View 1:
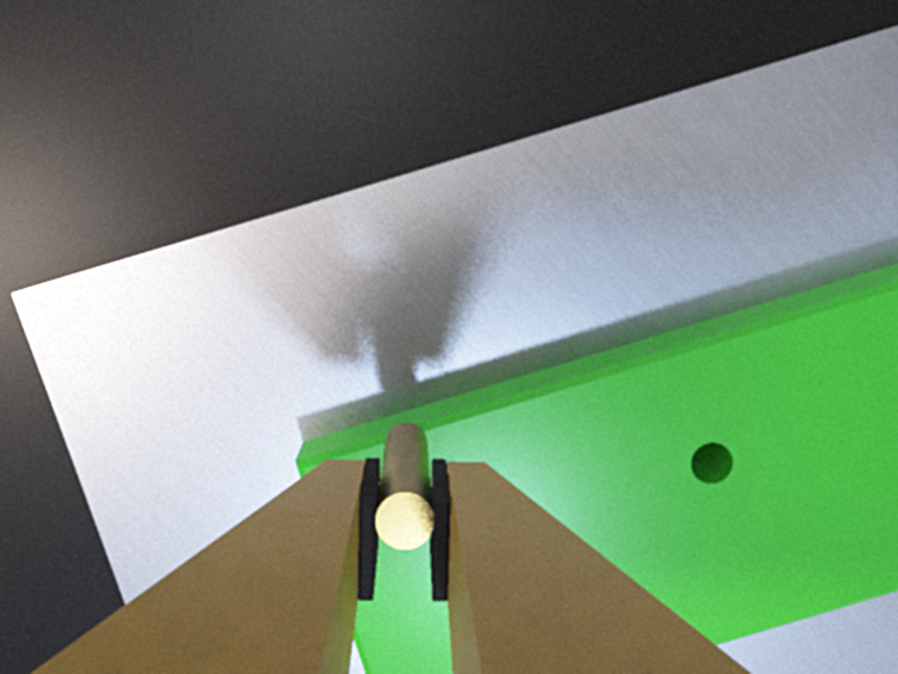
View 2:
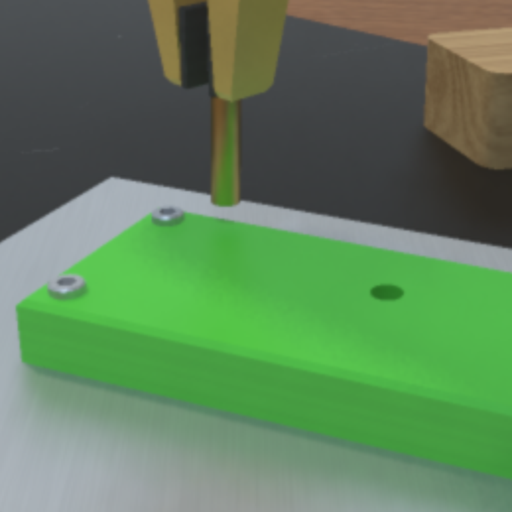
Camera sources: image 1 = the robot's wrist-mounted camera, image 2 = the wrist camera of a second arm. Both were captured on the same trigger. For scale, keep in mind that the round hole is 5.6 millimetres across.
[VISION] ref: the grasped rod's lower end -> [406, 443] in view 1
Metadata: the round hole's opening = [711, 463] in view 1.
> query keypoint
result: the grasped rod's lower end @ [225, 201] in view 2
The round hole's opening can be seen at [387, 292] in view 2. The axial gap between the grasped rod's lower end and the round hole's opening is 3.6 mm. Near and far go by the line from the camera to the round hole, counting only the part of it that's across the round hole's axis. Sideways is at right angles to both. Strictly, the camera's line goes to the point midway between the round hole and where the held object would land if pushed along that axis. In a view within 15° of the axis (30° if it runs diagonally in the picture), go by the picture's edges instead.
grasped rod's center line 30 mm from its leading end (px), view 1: [405, 508]
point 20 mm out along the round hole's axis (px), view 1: [763, 510]
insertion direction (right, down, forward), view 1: [-0.03, -0.14, 0.99]
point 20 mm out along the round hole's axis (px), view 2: [391, 177]
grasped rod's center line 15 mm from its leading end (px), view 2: [225, 122]
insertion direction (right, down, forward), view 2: [-0.05, 0.93, 0.37]
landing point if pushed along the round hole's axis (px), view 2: [225, 219]
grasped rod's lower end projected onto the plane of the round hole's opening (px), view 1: [406, 436]
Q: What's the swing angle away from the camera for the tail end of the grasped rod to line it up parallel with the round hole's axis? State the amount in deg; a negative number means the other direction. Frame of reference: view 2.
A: -1
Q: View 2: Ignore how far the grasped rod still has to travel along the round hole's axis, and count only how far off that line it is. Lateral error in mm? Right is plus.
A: -27.6 mm
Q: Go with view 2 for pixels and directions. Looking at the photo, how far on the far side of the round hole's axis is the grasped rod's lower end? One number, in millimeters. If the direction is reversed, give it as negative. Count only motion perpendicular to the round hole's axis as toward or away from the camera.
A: 29.0
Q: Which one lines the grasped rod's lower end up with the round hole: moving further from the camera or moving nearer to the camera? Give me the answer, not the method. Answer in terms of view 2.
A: nearer
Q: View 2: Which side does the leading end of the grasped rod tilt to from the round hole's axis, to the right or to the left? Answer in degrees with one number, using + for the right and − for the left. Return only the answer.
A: -1
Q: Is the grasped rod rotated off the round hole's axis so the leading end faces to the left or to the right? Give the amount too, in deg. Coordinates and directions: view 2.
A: left, 1°
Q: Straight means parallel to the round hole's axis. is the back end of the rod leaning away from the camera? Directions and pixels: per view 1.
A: no
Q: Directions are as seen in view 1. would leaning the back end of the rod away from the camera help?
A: yes
